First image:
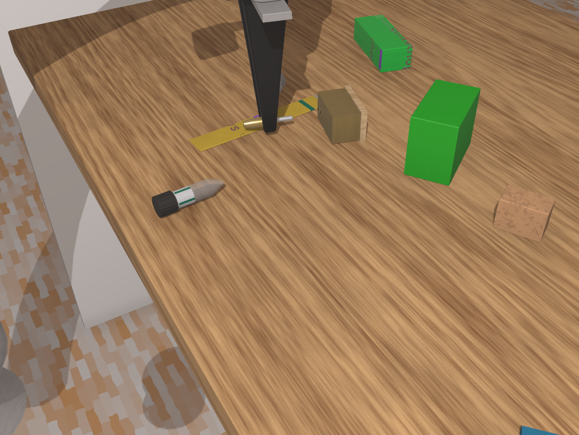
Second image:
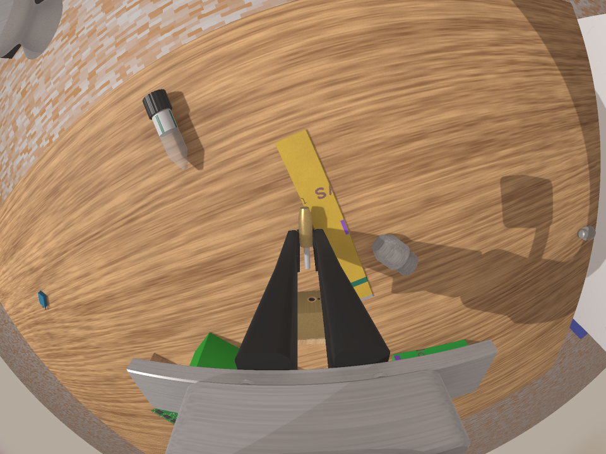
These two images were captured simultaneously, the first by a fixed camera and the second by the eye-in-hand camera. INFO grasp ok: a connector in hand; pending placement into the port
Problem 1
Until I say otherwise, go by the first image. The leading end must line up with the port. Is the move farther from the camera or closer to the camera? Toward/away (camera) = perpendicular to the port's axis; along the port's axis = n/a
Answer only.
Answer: farther
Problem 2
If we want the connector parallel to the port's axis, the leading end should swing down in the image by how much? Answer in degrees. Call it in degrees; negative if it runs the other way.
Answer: 0
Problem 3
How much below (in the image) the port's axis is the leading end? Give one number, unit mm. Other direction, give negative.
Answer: 1.7
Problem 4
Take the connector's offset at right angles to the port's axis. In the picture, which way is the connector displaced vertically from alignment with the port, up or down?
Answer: Down
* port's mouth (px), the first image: [320, 111]
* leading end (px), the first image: [292, 117]
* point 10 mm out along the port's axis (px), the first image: [309, 113]
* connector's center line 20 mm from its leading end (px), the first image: [270, 120]
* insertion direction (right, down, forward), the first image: [0.97, -0.16, 0.17]
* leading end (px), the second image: [307, 268]
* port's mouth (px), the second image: [311, 299]
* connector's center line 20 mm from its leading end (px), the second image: [306, 242]
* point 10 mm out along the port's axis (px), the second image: [311, 288]
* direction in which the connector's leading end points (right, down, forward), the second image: [0.05, 0.93, 0.37]
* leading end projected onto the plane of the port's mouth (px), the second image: [309, 298]
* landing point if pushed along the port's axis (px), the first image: [320, 113]
